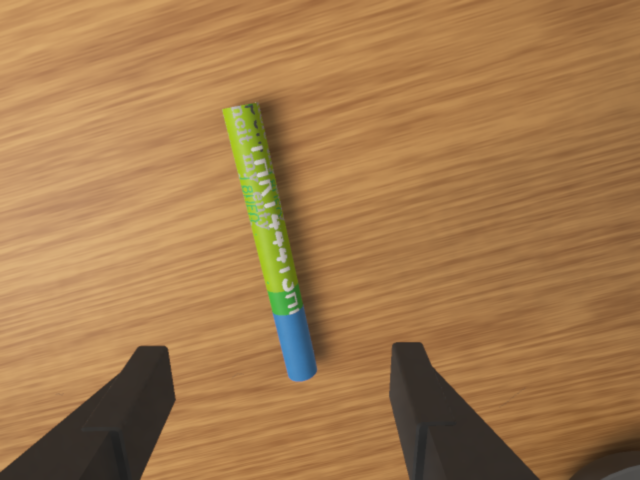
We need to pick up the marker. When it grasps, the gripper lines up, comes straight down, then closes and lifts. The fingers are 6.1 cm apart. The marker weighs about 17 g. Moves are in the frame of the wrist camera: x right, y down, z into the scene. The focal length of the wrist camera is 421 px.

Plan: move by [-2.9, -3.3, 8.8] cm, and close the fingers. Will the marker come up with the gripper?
Yes
